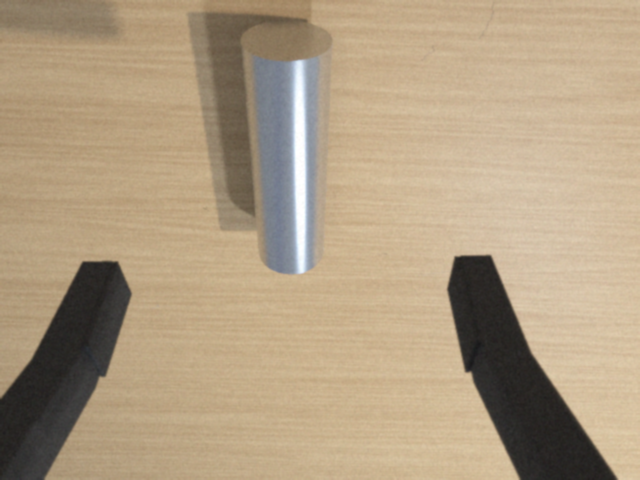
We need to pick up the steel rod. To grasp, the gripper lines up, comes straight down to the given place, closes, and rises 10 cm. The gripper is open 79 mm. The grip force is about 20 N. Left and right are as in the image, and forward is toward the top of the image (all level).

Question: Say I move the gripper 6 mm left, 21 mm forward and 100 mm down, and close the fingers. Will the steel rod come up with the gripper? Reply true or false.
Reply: false

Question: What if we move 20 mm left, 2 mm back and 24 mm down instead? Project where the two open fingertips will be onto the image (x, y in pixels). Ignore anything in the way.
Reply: (76, 218) and (360, 213)

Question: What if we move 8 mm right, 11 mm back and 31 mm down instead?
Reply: (187, 222) and (452, 218)

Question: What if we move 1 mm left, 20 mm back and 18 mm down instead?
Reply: (156, 277) and (424, 273)

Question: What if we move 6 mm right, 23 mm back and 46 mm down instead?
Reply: (195, 219) and (430, 215)
